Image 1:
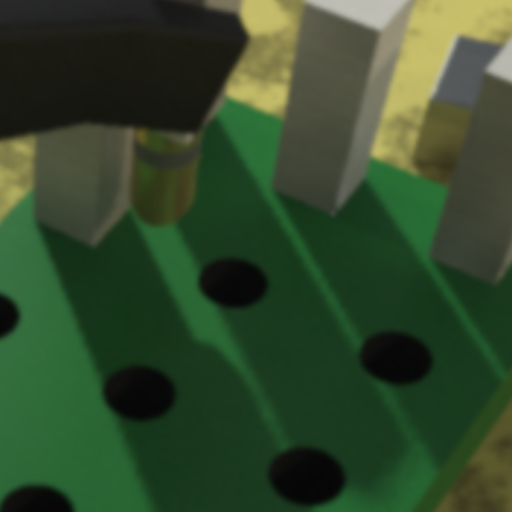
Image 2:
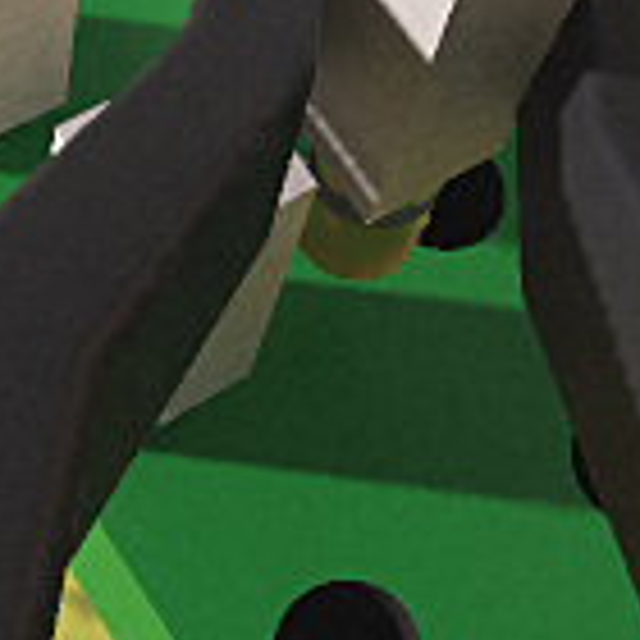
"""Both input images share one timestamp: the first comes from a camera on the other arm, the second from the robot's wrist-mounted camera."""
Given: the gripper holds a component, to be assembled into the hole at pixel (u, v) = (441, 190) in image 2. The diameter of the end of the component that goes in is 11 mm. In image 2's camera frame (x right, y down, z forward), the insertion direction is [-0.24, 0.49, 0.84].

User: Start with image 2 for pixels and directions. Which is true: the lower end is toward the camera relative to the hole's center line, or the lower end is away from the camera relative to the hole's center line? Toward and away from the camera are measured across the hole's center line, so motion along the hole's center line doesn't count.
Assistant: Toward
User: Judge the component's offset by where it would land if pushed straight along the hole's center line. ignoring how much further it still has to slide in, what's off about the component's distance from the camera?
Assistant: it's too close
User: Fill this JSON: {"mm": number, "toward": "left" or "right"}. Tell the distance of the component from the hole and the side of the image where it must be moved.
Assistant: {"mm": 6, "toward": "right"}
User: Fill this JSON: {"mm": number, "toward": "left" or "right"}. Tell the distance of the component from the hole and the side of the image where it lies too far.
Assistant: {"mm": 6, "toward": "left"}
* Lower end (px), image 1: (158, 211)
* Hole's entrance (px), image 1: (232, 282)
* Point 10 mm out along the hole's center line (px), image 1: (241, 238)
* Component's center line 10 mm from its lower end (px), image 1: (164, 163)
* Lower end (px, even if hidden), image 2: (349, 237)
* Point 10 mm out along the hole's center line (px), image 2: (462, 140)
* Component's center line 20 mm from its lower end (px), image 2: (390, 127)
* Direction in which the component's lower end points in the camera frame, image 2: [-0.24, 0.49, 0.84]
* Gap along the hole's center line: 11 mm
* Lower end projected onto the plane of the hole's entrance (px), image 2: (330, 288)
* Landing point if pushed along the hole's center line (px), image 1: (152, 260)
